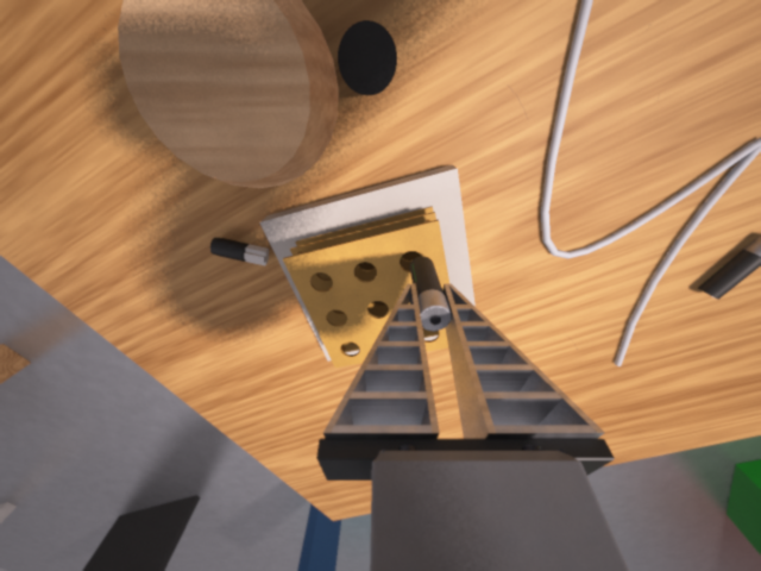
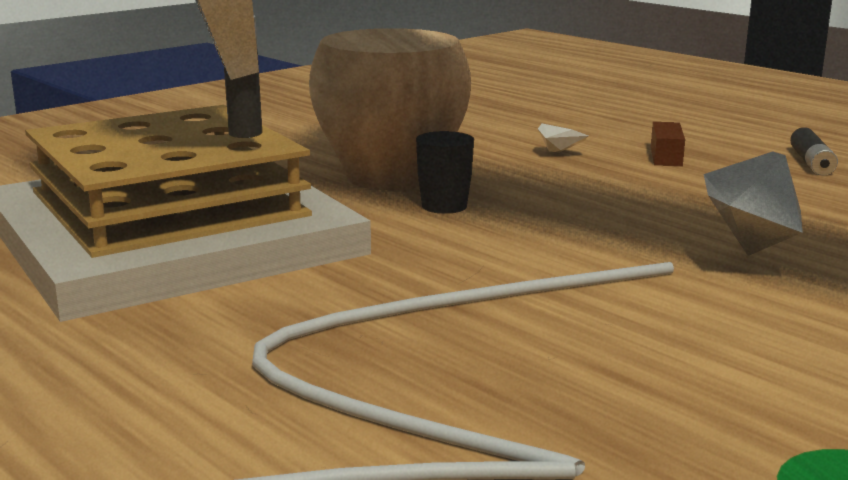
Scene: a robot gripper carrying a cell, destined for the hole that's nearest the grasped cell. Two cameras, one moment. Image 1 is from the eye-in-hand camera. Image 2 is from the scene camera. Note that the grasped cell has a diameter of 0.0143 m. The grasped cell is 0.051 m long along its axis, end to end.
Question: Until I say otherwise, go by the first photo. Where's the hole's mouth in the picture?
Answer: (411, 261)
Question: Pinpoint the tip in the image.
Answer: (421, 266)
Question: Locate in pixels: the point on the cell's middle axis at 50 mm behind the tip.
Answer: (435, 319)
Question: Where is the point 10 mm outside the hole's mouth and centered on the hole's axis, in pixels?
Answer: (412, 269)
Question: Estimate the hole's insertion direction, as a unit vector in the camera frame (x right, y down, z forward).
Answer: [0.03, -0.51, 0.86]
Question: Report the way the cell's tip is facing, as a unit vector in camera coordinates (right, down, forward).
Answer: [0.00, -0.52, 0.85]
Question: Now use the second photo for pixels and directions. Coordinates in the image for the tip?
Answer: (245, 133)
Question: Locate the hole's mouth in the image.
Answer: (244, 146)
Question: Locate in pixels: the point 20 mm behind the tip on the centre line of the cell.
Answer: (242, 87)
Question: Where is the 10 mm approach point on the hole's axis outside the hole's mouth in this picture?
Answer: (243, 123)
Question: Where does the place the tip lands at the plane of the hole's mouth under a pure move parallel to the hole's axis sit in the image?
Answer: (246, 149)
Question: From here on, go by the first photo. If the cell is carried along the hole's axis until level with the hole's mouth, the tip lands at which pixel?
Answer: (420, 261)
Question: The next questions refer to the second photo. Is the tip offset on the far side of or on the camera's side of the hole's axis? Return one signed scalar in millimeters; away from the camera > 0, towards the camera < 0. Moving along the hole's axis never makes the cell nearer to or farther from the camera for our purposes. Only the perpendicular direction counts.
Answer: -5.4
